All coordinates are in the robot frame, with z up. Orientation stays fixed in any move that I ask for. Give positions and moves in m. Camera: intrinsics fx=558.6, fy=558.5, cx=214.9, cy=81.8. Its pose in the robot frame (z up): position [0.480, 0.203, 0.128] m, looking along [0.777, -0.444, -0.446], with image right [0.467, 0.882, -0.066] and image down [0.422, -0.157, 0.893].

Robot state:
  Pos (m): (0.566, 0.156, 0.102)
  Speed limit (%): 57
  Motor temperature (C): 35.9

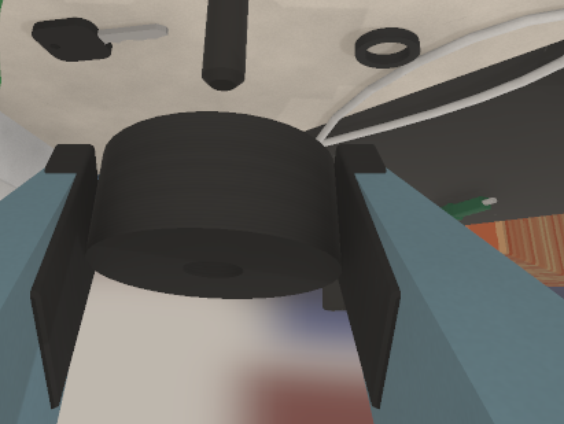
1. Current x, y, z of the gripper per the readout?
(0.566, 0.156, 0.102)
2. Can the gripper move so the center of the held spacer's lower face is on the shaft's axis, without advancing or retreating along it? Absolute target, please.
(0.563, 0.157, 0.102)
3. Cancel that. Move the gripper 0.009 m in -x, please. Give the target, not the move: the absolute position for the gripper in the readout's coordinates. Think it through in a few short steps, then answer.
Now at (0.566, 0.156, 0.102)
Move by (-0.009, 0.000, 0.000)
x: 0.566 - 0.009 = 0.557
y: 0.156 + 0.000 = 0.156
z: 0.102 + 0.000 = 0.102
Answer: (0.557, 0.156, 0.102)
